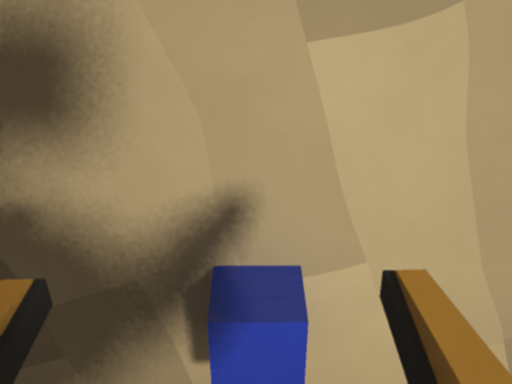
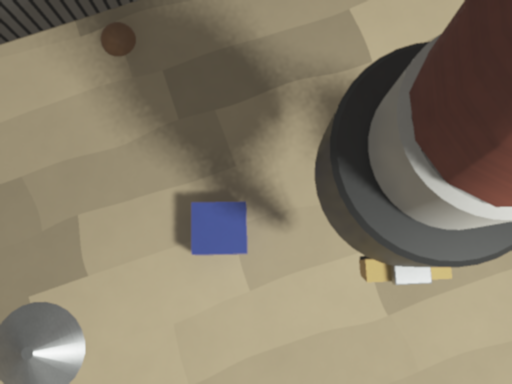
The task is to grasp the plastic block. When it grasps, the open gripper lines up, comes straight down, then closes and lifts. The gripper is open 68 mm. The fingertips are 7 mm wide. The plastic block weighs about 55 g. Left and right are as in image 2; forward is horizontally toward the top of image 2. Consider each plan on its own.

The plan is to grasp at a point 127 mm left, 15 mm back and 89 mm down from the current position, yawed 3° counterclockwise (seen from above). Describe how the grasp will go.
The fingers miss it, and close on air.

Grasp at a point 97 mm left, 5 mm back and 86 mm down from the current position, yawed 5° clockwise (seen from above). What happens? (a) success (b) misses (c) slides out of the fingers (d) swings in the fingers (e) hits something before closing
a

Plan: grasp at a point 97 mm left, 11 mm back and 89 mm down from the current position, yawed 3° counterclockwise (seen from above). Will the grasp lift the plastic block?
Yes.

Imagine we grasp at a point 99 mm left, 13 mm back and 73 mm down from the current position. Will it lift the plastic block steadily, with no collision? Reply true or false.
true

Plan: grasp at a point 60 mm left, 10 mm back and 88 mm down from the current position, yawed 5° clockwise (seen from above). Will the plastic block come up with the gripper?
No.

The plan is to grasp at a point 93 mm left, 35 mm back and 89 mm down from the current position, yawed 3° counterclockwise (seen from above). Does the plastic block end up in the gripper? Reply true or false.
false

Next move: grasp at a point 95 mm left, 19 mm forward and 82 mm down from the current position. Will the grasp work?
No.
